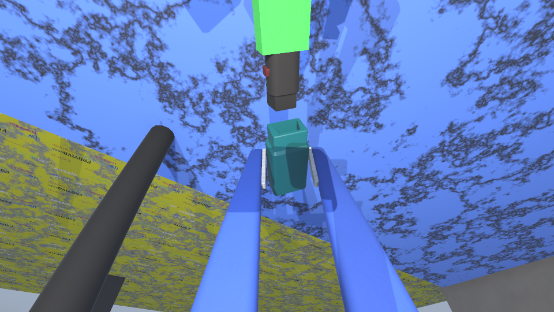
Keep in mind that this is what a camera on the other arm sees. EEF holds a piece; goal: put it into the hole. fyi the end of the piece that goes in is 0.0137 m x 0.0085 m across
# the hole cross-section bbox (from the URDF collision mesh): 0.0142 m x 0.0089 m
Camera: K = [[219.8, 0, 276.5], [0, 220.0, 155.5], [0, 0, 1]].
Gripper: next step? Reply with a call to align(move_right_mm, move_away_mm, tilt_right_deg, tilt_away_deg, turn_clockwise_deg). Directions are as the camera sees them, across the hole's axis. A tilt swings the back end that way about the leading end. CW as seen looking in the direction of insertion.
align(2.0, -5.4, 1, -3, 0)

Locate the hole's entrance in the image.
(287, 126)

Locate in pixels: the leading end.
(283, 106)

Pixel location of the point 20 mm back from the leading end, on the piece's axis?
(282, 64)

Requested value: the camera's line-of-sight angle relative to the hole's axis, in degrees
56

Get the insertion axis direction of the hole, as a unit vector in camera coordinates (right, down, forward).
[0.03, 0.75, 0.66]

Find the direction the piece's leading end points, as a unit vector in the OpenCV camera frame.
[0.04, 0.78, 0.62]

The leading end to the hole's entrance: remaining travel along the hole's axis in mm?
9 mm

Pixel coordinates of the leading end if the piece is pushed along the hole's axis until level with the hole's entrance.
(283, 121)

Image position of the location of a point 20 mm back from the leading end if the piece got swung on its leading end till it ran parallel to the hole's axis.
(282, 64)
